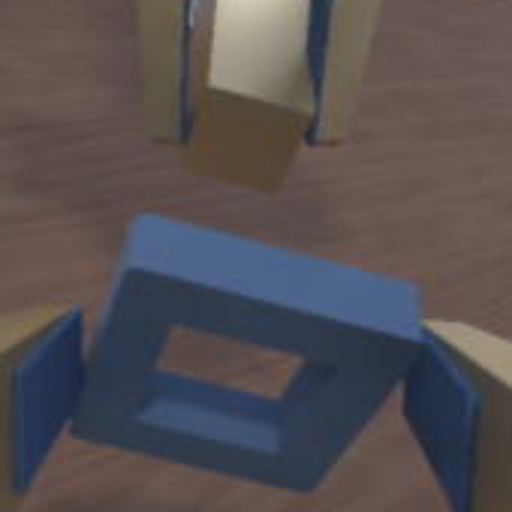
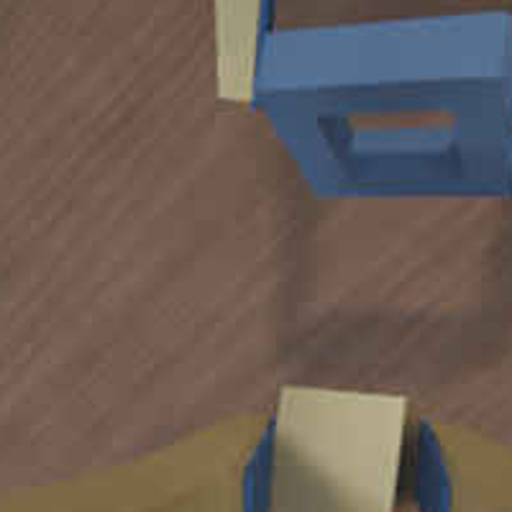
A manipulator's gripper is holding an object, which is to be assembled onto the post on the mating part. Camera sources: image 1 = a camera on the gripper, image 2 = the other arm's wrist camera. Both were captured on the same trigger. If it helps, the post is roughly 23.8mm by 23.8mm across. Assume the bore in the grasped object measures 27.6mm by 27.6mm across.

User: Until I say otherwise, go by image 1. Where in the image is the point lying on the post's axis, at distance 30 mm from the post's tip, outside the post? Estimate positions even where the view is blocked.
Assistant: [239, 233]
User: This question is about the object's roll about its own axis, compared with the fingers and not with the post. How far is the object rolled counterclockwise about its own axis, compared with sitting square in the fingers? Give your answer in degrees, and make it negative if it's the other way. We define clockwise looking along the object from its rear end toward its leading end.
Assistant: -18
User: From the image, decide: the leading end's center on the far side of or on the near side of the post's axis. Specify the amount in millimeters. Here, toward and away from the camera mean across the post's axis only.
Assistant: far side, 1 mm
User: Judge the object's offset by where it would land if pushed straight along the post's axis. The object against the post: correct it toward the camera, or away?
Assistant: toward the camera
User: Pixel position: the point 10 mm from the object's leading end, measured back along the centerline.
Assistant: [230, 382]
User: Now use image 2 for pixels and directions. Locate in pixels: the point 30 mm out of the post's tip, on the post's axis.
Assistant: [376, 261]
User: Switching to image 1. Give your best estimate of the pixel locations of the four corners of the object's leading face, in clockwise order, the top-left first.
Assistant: [136, 208], [421, 285], [308, 440], [76, 382]
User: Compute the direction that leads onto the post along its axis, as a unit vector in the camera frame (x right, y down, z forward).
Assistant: [0.12, -0.71, 0.70]
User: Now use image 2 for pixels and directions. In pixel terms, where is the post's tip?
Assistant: [356, 403]
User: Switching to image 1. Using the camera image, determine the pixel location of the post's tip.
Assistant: [243, 142]
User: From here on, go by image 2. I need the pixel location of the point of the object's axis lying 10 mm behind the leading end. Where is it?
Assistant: [399, 105]
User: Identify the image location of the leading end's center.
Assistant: [393, 148]
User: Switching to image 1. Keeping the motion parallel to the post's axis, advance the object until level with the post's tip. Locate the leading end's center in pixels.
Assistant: [241, 147]
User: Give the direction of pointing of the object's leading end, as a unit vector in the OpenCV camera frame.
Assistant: [0.13, -0.71, 0.69]
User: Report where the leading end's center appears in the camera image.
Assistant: [232, 338]
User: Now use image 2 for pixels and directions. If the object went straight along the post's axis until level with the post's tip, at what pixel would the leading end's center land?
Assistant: [357, 405]
